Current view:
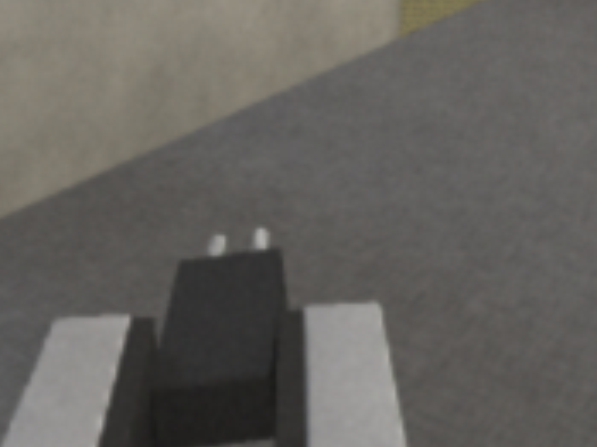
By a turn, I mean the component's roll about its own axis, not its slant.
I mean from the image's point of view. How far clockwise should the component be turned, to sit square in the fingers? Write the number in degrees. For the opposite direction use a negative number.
6
